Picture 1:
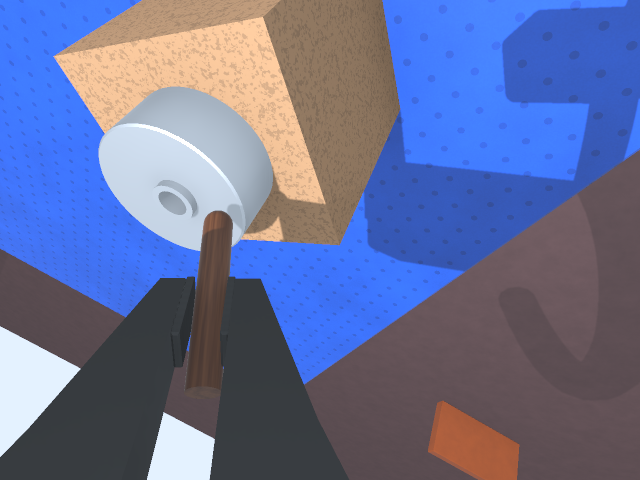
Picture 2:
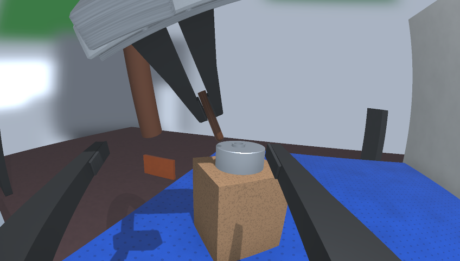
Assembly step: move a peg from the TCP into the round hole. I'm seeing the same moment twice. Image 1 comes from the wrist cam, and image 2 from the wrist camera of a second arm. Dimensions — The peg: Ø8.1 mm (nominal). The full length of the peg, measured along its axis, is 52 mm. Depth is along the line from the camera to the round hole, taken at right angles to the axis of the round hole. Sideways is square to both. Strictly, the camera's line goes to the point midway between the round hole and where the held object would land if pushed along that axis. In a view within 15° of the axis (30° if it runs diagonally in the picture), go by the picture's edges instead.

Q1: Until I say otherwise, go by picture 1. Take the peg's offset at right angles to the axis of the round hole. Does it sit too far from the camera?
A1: No.
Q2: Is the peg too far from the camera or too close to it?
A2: Too close to the camera, by 15.0 mm.
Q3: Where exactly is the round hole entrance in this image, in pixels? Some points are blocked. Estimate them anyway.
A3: (172, 203)
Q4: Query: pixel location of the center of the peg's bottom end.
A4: (219, 214)
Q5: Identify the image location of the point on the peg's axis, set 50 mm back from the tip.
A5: (203, 385)
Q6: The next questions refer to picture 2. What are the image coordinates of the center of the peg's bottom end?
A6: (220, 141)
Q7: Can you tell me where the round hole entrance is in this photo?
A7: (238, 143)
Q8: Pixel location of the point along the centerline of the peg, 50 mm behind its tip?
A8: (202, 93)
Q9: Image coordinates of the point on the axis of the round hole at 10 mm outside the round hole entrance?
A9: (239, 133)
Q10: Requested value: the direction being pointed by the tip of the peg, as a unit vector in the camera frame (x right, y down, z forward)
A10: [0.36, 0.92, 0.14]
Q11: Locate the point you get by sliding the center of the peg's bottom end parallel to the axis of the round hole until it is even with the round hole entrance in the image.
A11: (220, 144)
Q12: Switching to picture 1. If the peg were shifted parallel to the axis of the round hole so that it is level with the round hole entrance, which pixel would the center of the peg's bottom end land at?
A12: (224, 206)
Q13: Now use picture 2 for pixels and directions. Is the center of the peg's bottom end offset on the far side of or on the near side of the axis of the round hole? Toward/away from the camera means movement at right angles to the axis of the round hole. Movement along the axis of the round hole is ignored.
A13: Near side
